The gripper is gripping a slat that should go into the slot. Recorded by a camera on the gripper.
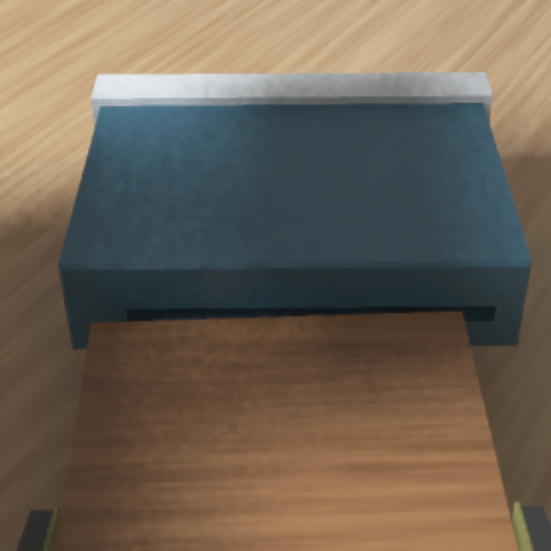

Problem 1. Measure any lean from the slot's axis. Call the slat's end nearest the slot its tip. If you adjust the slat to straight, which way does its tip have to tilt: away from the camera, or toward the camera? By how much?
Away from the camera, 3 degrees
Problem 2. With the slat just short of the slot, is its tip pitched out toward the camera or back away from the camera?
Out toward the camera
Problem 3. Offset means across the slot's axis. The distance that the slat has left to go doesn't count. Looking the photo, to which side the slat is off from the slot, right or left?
Left
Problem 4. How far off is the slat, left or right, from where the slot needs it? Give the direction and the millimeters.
5.9 mm left
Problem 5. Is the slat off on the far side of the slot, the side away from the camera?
No
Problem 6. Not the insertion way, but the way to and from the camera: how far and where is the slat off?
0.7 mm too close to the camera
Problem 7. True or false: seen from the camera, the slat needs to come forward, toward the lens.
False
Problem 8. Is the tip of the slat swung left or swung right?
It's swung left.
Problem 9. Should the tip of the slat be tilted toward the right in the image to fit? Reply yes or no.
yes
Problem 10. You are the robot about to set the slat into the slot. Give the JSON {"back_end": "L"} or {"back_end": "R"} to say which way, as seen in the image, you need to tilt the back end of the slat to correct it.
{"back_end": "L"}
